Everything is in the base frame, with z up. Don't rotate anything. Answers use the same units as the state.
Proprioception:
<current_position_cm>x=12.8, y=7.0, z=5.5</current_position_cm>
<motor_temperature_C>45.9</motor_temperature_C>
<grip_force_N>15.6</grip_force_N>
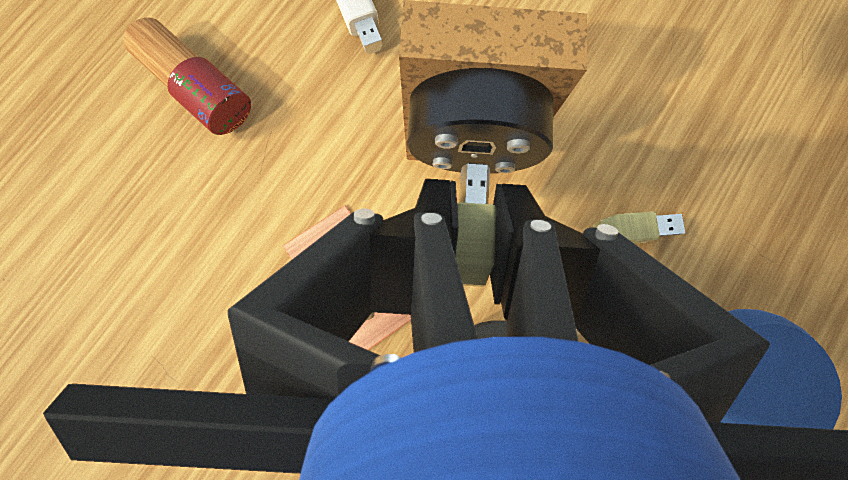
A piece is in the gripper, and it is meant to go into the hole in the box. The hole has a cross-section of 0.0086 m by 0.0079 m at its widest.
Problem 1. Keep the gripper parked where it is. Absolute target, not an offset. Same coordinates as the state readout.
x=12.8, y=7.0, z=5.5
